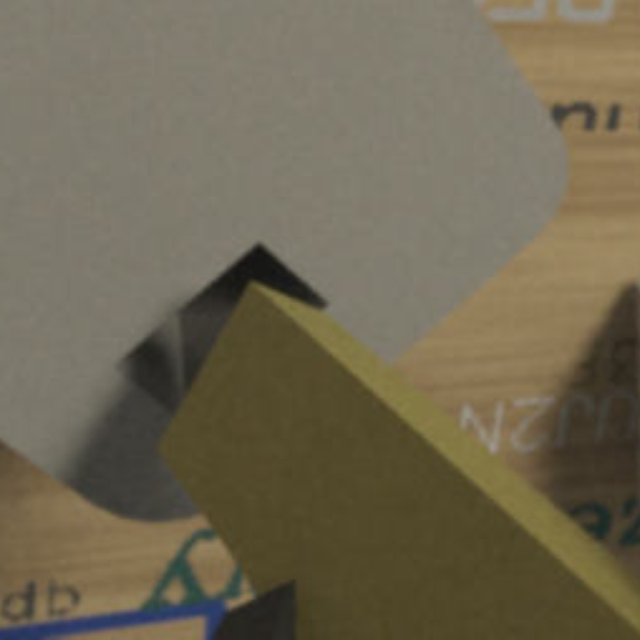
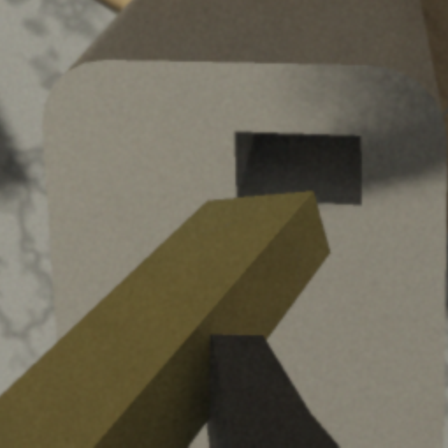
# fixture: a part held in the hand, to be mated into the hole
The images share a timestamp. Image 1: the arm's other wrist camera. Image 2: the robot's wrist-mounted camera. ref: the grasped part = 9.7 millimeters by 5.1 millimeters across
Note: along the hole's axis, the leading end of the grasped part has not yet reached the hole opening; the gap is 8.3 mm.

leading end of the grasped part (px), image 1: [244, 378]
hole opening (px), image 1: [223, 334]
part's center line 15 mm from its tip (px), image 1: [344, 488]
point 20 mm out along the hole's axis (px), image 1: [254, 561]
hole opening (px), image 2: [297, 168]
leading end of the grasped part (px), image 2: [267, 225]
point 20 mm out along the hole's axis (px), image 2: [278, 286]
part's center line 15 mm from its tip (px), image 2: [181, 321]
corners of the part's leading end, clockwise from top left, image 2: [207, 200], [313, 191], [330, 252], [224, 258]
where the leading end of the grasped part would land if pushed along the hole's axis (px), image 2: [276, 182]
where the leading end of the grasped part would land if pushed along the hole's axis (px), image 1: [232, 299]

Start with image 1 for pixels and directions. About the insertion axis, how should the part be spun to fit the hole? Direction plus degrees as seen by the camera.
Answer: CW 15°

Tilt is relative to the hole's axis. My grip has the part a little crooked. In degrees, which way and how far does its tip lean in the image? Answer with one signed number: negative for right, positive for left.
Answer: 14°

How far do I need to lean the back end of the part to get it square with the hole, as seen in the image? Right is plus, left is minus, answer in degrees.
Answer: -14°

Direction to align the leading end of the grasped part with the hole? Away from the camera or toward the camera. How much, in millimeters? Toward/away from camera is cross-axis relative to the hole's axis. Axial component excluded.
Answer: 2 mm away

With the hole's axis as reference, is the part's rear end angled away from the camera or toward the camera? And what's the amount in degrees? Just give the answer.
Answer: 11 degrees toward

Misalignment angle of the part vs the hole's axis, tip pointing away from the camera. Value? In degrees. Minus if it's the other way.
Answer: 11
